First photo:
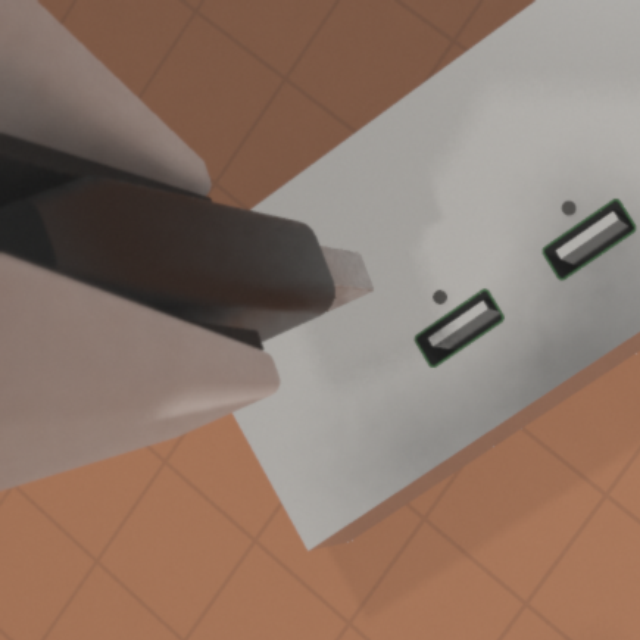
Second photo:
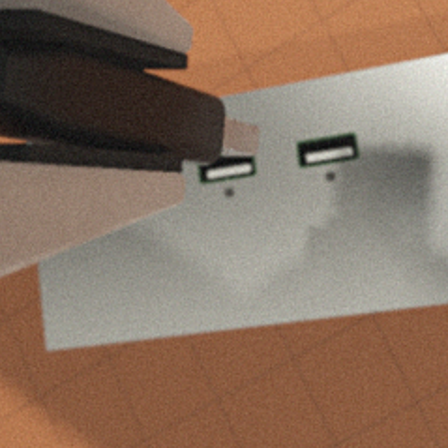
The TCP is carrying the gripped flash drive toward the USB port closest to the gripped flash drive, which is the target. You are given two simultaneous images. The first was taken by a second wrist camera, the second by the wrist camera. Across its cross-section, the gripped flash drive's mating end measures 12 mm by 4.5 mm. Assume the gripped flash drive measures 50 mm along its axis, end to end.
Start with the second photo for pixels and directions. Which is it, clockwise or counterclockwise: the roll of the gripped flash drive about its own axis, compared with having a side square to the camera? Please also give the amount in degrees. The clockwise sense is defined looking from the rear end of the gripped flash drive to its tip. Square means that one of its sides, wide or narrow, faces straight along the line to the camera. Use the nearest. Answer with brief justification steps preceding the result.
Across its tip, its midline runs from (222,155) to (224,125)
Square to the camera, that would run from (219,154) to (227,126)
So it's rolled about 12° counterclockwise
Final answer: Counterclockwise, 12°
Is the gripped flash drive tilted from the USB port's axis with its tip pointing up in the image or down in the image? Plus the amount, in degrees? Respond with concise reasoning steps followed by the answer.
Tip at (223,140)
30 mm back along its center line: (99,108)
If it were straight, that would be at (100,124)
The difference has a component of 15.2 px up in the image
At about 8.36 px/mm, that's 15.2 / 8.36 = 1.8 mm
Its rear end leans asin(1.8 / 30) = 3° that way, so its tip points down in the image
Final answer: Down, 3°
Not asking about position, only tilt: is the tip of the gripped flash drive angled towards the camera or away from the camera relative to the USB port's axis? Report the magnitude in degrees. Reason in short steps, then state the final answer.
If it were straight, the gripped flash drive would be seen about 29° from end-on
It's seen about 30° from end-on
Its rear end leans 30 - 29 = 1° away from the camera, so its tip points towards the camera
Final answer: Towards, 1°
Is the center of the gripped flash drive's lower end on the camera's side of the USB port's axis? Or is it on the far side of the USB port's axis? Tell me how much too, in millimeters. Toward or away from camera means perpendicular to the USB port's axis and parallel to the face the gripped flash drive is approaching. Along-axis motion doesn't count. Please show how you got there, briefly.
The second photo: tip at (223,140), USB port at (327,150)
The first photo: tip at (319,293), USB port at (459,328)
Let g be the gap along the axis, d the offset away from the second photo's camera, and s the offset downward in the second photo
s ≈ 0.8 mm
In the second photo it looks 15.7 mm out along the axis: 0.38 g + 0.93 d - 0.01 s = 15.7
In the first photo it looks 15.2 mm out along the axis: 0.37 g - 0.83 d + 0.43 s = 15.2
Solving: g = 40.7 mm, d = 0.3 mm
Final answer: Far side, 0.3 mm
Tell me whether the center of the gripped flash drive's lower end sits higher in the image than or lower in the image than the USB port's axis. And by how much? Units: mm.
Lower, 0.8 mm
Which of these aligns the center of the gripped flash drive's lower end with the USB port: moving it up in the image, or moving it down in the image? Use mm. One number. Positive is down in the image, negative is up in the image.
-0.8
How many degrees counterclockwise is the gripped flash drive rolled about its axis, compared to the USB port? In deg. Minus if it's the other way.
-10
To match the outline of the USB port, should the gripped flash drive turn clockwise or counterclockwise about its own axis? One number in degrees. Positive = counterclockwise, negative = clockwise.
10
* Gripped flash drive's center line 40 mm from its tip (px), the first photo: (88,269)
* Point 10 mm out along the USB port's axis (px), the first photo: (431,323)
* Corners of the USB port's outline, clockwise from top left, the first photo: (415,338), (485,289), (503,318), (432,367)
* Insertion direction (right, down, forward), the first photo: [0.24, 0.05, 0.97]
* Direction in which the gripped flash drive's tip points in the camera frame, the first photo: [0.21, -0.01, 0.98]
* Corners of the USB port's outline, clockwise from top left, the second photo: (297,143), (354,133), (358,157), (300,167)
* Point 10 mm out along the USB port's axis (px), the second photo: (307,147)
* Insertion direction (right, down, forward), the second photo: [0.24, 0.05, 0.97]
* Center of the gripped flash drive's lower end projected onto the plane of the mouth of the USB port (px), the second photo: (325,154)
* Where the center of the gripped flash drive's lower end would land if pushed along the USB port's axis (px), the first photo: (459,322)
